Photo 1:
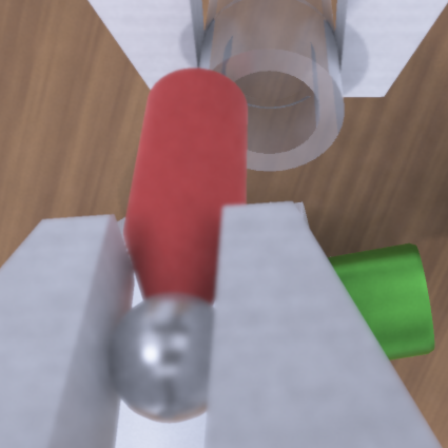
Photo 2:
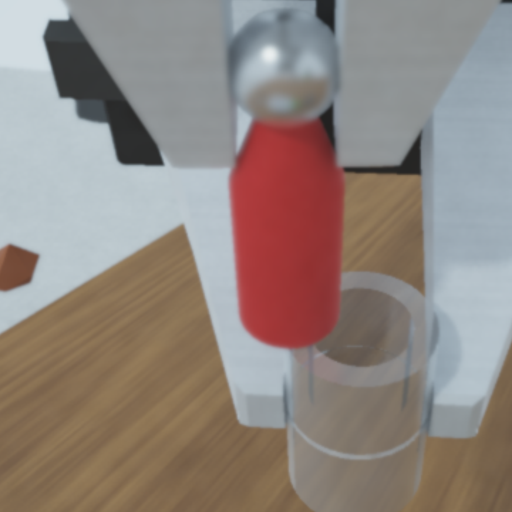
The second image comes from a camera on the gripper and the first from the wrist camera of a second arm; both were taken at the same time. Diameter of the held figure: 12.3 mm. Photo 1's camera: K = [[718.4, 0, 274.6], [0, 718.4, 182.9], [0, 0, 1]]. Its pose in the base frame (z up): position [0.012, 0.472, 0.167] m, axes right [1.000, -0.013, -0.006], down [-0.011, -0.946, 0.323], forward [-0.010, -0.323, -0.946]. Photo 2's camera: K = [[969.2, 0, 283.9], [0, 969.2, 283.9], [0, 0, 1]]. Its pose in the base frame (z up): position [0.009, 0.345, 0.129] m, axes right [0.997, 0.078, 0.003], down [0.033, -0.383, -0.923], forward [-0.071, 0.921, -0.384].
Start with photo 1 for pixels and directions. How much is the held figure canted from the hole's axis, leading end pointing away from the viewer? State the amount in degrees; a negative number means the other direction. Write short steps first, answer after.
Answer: Leading end at (197, 106)
30 mm back along its center line: (177, 307)
If it were straight, that would be at (171, 299)
The difference has a component of 8.6 px away from the viewer
At about 6.9 px/mm, that's 8.6 / 6.9 = 1.2 mm
Its back end leans asin(1.2 / 30) = 2° that way, so its leading end points toward the viewer
So: -2
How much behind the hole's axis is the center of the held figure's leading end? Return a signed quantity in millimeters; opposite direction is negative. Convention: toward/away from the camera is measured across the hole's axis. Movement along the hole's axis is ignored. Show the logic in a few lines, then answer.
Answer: Photo 1: leading end at (197, 106), hole at (269, 114)
Photo 2: leading end at (289, 311), hole at (360, 326)
Let g be the gap along the axis, d the offset away from photo 1's camera, and s the offset to the right in photo 1
s ≈ -8.8 mm
In photo 1 it looks -0.8 mm out along the axis: 0.59 g + 0.81 d + 0.07 s = -0.8
In photo 2 it looks 1.3 mm out along the axis: 0.67 g - 0.74 d - 0.07 s = 1.3
Solving: g = 0.4 mm, d = -0.5 mm
So: -0.5
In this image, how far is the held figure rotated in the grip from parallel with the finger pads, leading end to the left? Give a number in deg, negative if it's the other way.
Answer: 0
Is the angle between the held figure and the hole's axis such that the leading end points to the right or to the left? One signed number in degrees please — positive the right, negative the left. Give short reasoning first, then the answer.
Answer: Leading end at (197, 106)
30 mm back along its center line: (177, 307)
If it were straight, that would be at (171, 299)
The difference has a component of 6.3 px to the right
At about 10.95 px/mm, that's 6.3 / 10.95 = 0.6 mm
Its back end leans asin(0.6 / 30) = 1° that way, so its leading end points to the left
So: -1
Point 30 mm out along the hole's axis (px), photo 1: (267, 305)
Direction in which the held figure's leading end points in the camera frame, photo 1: [-0.02, -0.70, 0.72]
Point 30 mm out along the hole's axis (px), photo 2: (369, 119)
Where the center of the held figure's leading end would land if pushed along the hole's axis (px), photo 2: (289, 314)
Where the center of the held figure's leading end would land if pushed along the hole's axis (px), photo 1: (197, 105)
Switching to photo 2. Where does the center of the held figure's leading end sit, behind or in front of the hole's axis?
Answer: Behind
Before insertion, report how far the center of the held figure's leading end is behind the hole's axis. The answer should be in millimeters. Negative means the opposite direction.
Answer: 1.9
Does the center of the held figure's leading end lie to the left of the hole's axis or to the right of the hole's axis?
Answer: Left
